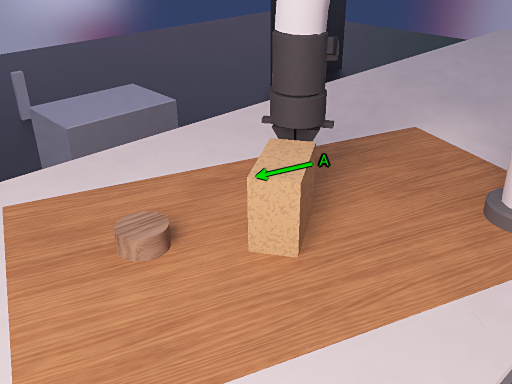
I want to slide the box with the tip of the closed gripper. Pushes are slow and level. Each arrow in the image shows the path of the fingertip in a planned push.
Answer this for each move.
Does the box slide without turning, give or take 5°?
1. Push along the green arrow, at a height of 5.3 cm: No
